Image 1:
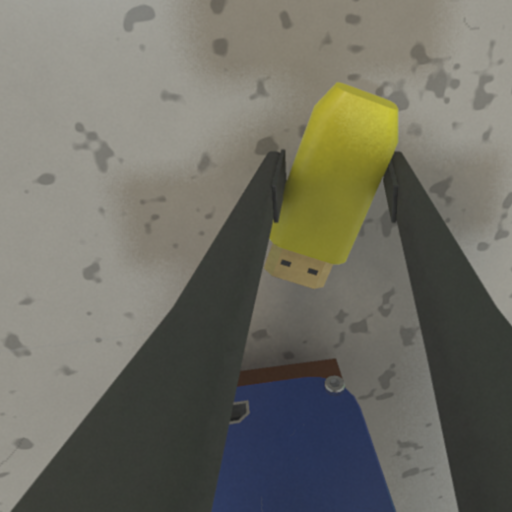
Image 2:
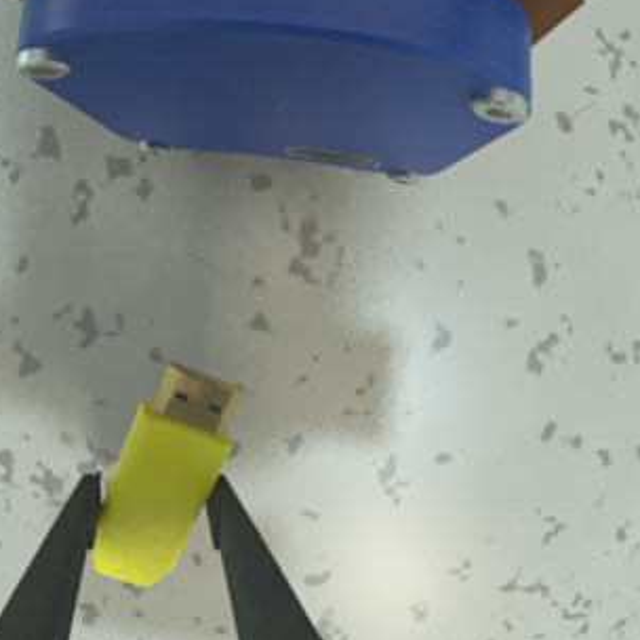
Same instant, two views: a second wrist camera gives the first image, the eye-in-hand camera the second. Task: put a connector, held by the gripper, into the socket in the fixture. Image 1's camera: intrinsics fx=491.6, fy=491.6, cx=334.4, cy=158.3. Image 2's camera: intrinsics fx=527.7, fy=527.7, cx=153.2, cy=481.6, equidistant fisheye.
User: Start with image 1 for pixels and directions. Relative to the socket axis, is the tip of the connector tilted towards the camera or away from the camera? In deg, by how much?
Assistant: 0.8 degrees towards
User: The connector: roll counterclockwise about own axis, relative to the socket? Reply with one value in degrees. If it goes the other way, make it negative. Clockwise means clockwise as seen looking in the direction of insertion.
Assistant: -14.0
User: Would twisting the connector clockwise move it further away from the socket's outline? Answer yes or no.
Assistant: Yes
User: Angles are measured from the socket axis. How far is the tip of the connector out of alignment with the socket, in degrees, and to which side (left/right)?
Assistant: 16.4 degrees, left
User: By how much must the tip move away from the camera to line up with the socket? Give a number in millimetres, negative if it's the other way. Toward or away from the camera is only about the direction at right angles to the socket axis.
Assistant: -0.5
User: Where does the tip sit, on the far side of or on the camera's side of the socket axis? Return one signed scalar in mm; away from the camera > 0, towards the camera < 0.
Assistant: 0.5
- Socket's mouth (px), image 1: [217, 415]
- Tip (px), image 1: [293, 277]
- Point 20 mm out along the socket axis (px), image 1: [216, 354]
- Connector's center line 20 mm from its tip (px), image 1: [324, 201]
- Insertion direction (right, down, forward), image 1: [-0.08, 0.92, 0.39]
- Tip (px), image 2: [206, 376]
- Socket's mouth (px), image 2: [333, 156]
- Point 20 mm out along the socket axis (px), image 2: [321, 271]
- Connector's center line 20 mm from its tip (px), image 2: [165, 473]
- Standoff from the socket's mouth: 40.9 mm
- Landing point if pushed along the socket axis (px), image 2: [229, 142]
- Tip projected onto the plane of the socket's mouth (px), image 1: [286, 409]
